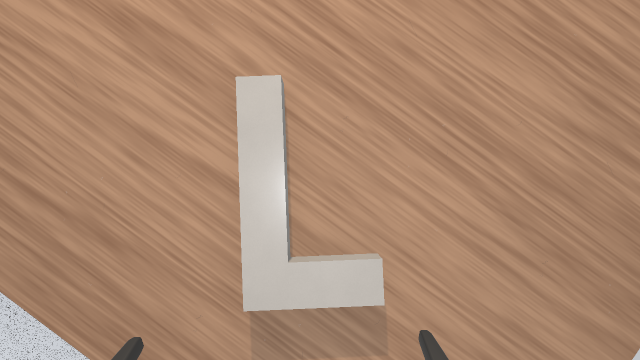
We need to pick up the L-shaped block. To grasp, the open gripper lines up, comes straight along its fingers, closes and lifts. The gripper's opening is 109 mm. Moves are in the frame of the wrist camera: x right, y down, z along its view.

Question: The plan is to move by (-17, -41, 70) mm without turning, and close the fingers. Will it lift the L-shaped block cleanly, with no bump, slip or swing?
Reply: Yes.

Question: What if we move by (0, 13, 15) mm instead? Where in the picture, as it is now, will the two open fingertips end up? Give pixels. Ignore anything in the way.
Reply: (162, 352) and (408, 346)
